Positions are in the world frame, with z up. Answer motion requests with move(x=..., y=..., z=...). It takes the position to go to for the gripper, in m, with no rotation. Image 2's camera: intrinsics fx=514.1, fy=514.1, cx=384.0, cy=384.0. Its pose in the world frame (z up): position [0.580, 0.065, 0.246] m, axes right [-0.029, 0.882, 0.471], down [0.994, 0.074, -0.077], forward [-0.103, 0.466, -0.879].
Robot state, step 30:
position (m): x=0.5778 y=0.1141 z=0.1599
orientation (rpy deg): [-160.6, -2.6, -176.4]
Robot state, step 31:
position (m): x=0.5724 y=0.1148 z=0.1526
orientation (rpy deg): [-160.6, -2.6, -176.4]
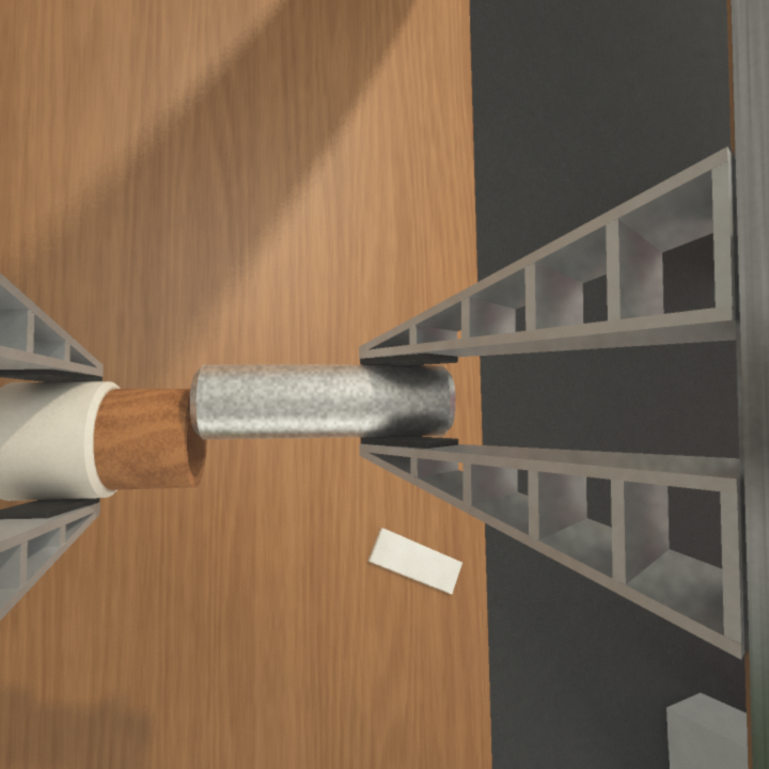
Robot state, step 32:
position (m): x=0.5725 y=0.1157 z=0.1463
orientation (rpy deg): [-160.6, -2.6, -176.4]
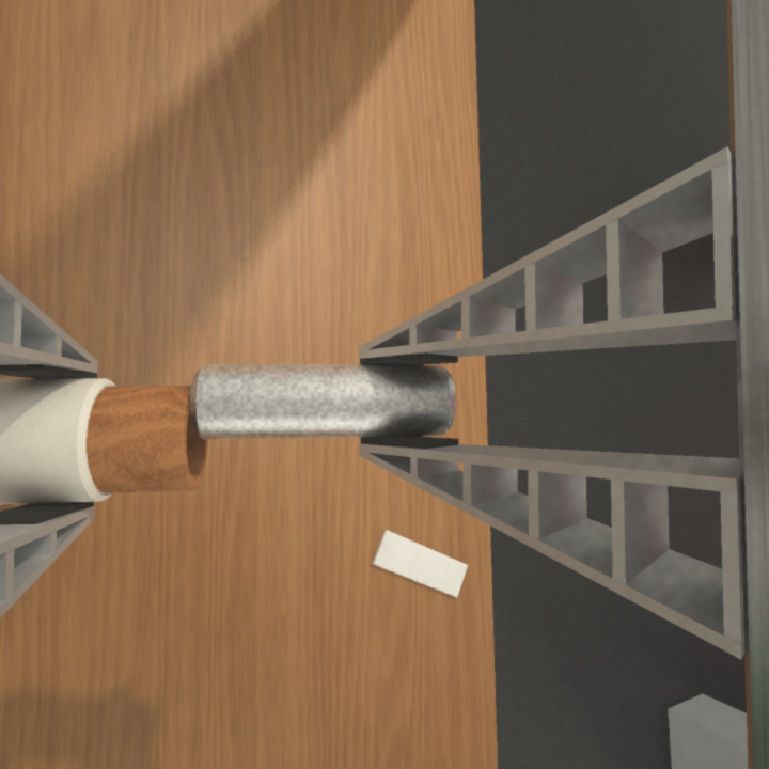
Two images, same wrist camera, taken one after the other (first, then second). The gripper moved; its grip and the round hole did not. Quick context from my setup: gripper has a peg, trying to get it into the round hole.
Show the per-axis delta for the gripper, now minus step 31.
x=0.0001 y=0.0009 z=-0.0063
